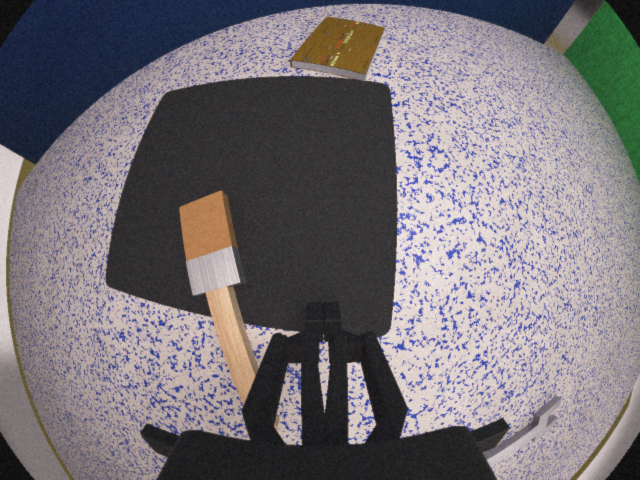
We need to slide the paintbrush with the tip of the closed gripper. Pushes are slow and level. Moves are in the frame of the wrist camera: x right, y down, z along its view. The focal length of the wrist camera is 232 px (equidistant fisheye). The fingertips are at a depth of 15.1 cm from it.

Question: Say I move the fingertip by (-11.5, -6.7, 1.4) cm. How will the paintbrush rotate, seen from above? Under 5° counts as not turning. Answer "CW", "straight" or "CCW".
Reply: CCW

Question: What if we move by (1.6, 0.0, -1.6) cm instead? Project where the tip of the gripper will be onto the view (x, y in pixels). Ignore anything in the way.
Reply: (349, 319)

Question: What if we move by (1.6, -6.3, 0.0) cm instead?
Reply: (348, 217)
